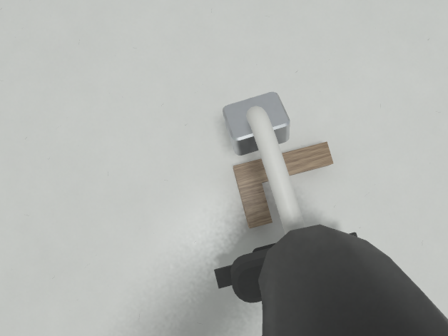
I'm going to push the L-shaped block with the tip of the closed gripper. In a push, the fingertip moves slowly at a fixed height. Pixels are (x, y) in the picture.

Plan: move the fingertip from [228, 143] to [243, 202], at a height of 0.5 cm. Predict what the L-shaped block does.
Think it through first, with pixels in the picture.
In the picture, it goes mostly down.
The center of mass is at [273, 177].
The push's line passes left of the center of mass.
Pushing down, left of the center of mass, turns it counterclockwise.
Answer: It slides, and turns counterclockwise by about 35° (seen from above).
